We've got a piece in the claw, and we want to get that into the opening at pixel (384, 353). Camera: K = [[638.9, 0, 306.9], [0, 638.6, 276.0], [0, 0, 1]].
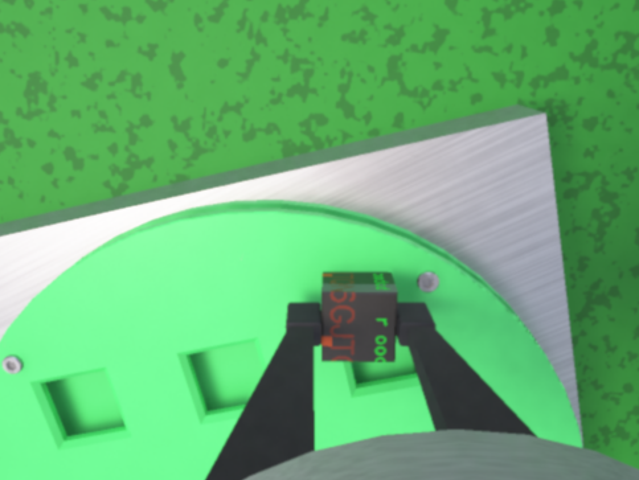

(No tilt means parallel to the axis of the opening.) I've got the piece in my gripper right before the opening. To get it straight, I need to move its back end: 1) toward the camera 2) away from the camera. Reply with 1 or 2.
2
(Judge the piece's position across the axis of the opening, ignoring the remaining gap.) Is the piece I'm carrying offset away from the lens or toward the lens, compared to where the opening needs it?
It's offset toward the lens.
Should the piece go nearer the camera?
No
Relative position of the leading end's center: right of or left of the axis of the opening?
left
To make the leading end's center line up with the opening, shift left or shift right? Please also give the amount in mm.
right, 7.4 mm
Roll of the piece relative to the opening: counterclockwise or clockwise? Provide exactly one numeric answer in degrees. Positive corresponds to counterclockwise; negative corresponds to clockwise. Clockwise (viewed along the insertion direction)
-13
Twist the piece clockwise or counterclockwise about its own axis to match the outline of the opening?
counterclockwise
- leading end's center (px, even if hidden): (356, 303)
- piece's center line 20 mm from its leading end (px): (358, 327)
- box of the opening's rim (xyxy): [341, 312, 427, 391]
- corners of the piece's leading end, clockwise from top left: (324, 272), (389, 273), (387, 333), (324, 332)
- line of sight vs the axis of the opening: 26°
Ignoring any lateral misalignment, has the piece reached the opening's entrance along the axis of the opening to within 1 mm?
yes
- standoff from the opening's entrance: 0.8 mm
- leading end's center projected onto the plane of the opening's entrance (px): (356, 302)
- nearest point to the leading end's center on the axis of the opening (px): (385, 354)
